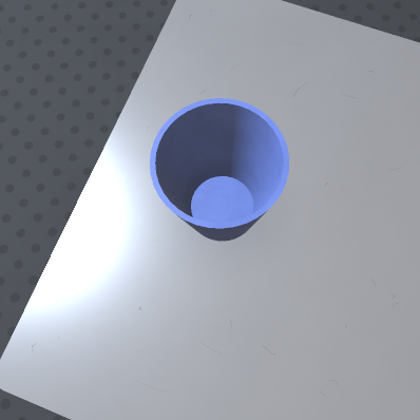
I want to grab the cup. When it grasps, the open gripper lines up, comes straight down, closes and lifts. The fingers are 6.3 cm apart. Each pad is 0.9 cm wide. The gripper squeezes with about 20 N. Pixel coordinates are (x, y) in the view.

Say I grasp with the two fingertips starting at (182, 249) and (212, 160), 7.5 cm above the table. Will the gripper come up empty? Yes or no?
No
